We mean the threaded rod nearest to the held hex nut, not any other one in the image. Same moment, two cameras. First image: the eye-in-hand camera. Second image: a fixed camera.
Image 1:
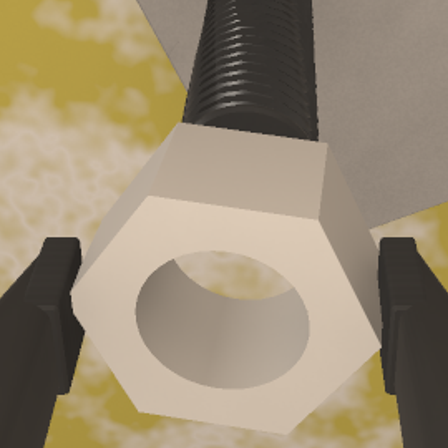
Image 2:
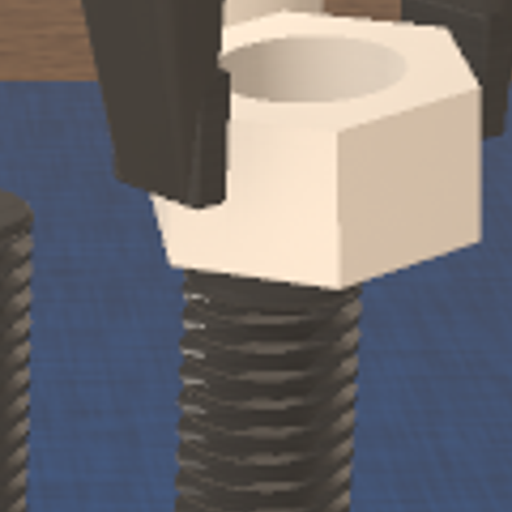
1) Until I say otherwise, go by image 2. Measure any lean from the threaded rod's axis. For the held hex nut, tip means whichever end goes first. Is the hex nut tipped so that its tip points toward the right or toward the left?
Its tip points toward the right.
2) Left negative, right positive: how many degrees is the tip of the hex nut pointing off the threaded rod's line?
3.9°
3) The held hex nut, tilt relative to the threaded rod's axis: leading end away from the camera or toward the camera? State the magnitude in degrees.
3.4° away
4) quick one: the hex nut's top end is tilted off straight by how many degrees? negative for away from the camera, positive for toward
+3.4°
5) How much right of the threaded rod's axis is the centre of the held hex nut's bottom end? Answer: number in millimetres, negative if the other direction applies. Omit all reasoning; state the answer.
4.7
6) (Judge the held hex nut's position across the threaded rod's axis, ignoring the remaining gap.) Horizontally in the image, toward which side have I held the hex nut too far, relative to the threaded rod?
The right.
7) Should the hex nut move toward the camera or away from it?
away
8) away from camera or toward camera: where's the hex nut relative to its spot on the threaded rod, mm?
toward camera, 5.3 mm
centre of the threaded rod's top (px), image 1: (246, 171)
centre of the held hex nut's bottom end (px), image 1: (242, 238)
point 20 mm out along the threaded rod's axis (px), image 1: (240, 244)
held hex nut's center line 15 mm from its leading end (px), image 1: (227, 298)
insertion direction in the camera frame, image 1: [0.02, -0.48, 0.88]
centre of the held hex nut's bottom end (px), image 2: (312, 220)
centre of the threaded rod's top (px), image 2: (273, 266)
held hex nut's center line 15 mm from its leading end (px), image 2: (309, 109)
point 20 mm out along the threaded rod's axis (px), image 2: (279, 118)
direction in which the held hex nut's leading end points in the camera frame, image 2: [0.06, 0.92, 0.38]
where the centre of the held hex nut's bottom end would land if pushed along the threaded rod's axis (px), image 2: (309, 282)
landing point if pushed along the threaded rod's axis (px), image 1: (244, 208)
